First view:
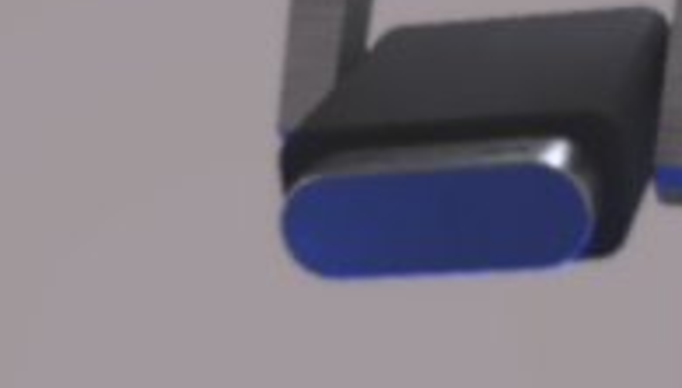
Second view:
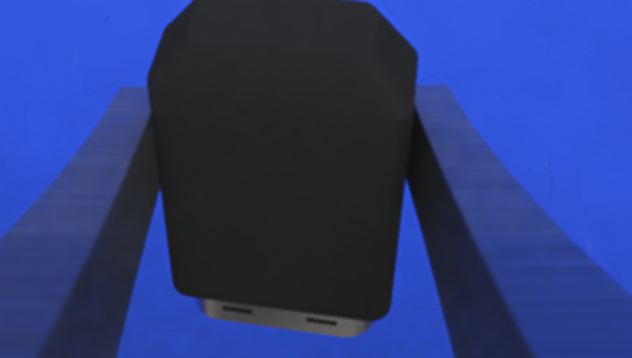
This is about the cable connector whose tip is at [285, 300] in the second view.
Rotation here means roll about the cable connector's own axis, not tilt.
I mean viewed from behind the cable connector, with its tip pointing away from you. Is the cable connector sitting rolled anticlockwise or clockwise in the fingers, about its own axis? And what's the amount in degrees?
clockwise, 9°
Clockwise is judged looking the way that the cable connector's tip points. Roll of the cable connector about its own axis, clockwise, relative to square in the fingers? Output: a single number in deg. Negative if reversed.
9
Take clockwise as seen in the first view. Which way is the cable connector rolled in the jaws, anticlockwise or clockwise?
anticlockwise
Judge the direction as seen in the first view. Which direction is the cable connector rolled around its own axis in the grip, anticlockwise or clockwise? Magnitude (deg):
anticlockwise, 9°
